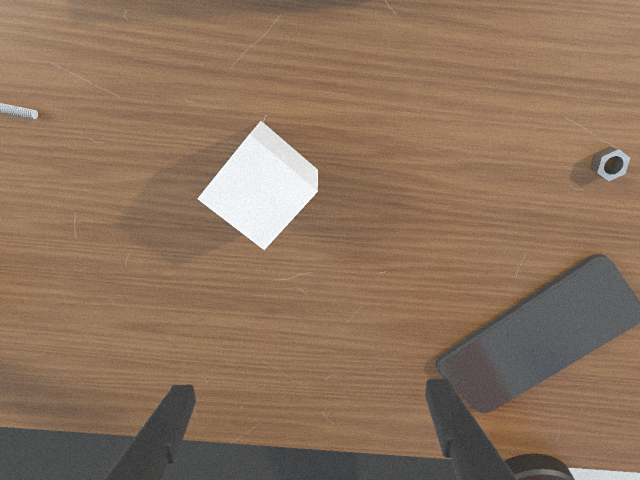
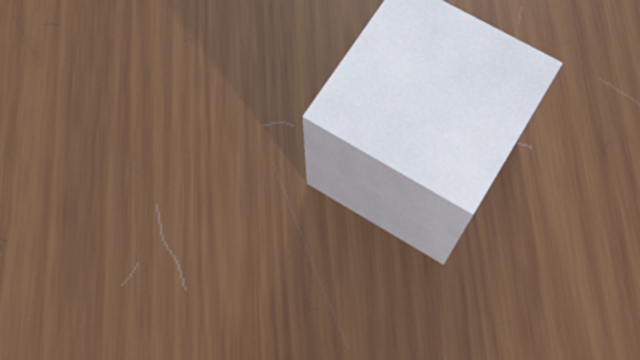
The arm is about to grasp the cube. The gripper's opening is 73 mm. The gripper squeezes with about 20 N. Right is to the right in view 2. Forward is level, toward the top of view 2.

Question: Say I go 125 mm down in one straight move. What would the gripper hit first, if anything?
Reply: Nothing
